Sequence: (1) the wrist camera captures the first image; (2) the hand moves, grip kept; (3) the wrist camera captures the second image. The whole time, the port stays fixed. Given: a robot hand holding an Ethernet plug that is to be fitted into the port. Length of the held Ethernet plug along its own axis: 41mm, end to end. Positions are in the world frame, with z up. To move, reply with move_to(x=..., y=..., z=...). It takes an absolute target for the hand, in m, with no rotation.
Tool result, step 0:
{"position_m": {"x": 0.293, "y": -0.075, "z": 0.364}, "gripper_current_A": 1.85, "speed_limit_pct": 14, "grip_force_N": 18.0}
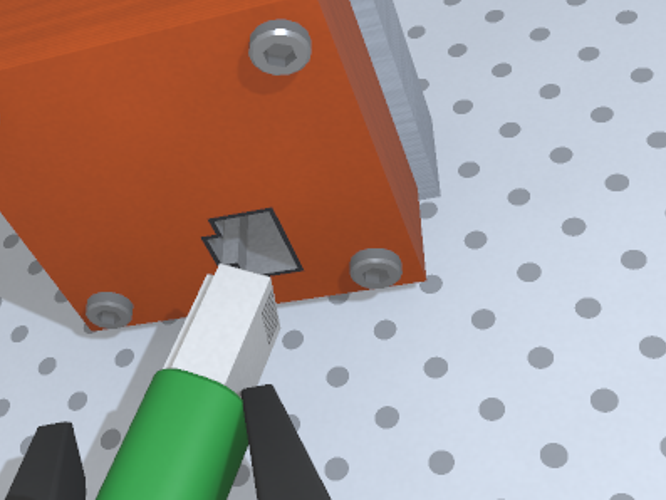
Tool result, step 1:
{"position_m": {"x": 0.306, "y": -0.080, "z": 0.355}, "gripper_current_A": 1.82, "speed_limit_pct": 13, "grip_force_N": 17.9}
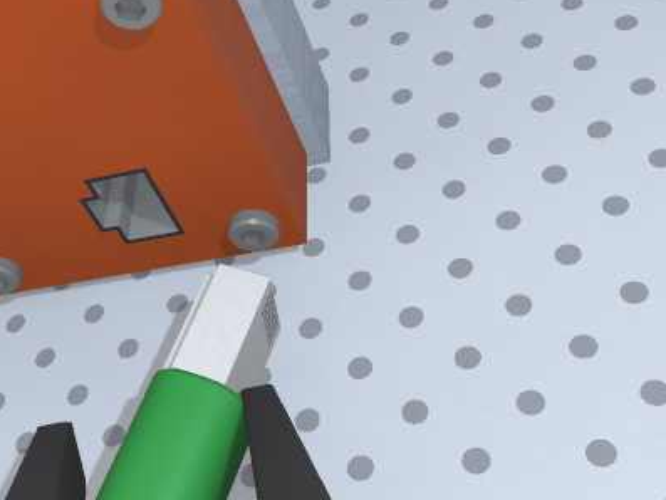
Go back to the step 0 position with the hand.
move_to(x=0.293, y=-0.075, z=0.364)

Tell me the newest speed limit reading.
13%

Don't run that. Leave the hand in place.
move_to(x=0.306, y=-0.080, z=0.355)
